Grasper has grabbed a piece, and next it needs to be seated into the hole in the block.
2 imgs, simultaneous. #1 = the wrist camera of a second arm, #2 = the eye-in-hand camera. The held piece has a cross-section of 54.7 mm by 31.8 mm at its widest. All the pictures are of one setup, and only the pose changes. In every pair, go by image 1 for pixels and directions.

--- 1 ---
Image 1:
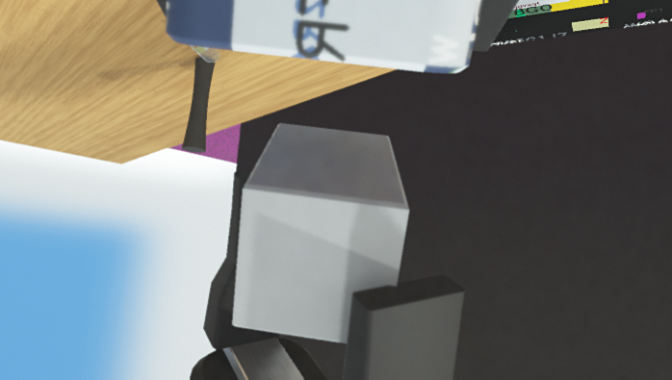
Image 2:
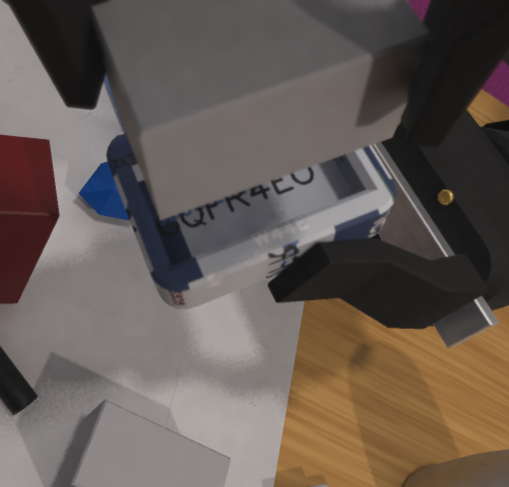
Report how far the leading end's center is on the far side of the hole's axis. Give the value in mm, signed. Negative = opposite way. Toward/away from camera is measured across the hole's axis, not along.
-0.1
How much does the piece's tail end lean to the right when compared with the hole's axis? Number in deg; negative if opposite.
0
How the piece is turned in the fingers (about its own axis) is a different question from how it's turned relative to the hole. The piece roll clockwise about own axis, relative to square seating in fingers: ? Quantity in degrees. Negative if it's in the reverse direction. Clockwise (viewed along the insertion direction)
-31
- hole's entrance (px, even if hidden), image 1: (330, 38)
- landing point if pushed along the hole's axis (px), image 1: (344, 40)
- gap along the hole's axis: 27.2 mm

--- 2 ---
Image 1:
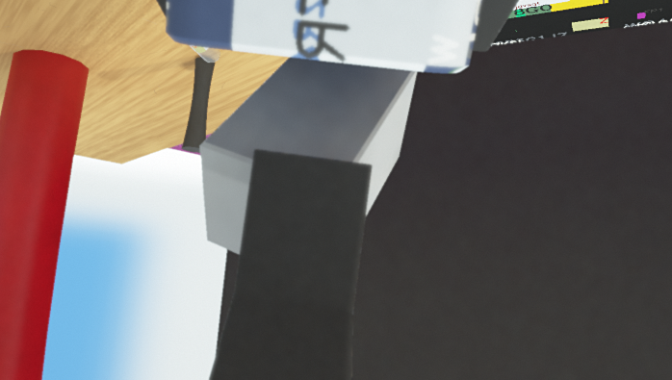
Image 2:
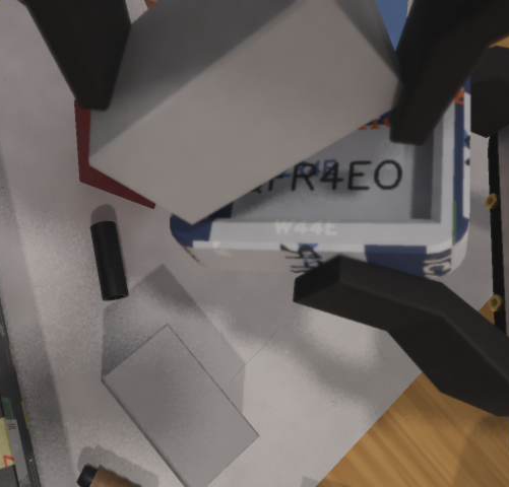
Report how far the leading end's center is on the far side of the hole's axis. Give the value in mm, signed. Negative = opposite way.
+3.4
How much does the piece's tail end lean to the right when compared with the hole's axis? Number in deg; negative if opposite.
+1
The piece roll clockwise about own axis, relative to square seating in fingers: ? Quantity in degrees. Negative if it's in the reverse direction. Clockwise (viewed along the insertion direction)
-19
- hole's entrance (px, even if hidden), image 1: (330, 38)
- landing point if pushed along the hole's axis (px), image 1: (327, 36)
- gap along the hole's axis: 15.0 mm

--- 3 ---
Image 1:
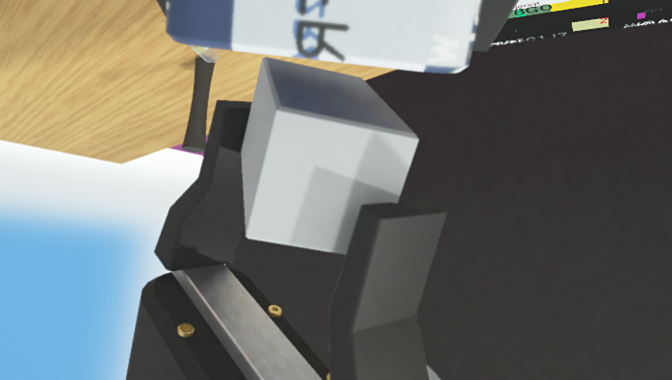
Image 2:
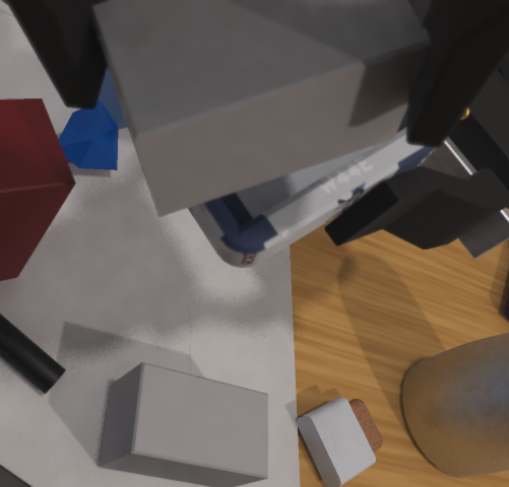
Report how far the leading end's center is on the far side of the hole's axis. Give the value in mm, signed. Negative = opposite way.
+15.9
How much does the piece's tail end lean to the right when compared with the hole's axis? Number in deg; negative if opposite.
-8
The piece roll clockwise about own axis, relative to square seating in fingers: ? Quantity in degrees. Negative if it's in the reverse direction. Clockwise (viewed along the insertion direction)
-29
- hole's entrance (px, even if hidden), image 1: (330, 38)
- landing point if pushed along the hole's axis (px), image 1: (335, 32)
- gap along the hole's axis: 14.6 mm

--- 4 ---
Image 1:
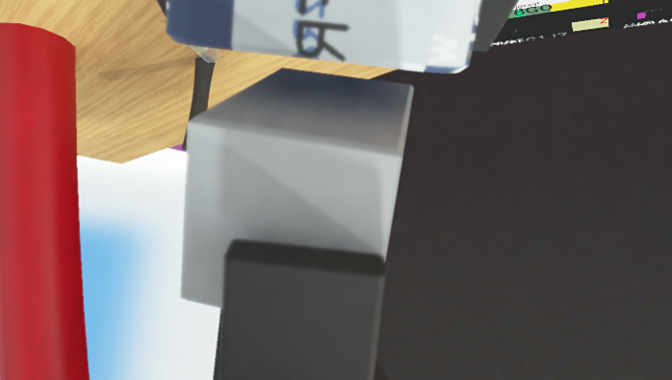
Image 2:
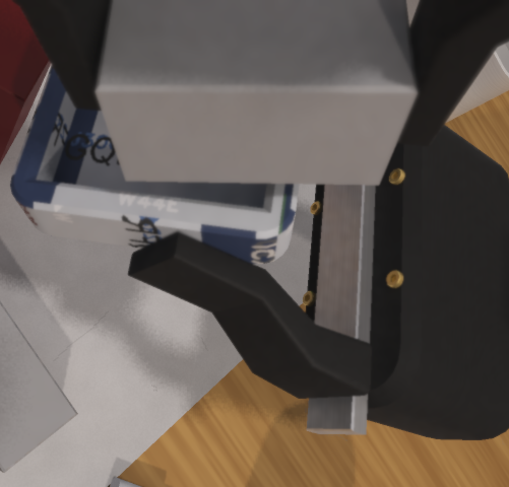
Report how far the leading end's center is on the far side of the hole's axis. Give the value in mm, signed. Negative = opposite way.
-23.0
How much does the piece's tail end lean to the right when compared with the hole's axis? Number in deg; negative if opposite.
0
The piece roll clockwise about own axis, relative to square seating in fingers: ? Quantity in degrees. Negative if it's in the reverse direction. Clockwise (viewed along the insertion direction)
-7
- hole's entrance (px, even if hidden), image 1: (330, 38)
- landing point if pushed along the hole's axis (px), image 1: (330, 52)
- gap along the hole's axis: 8.5 mm
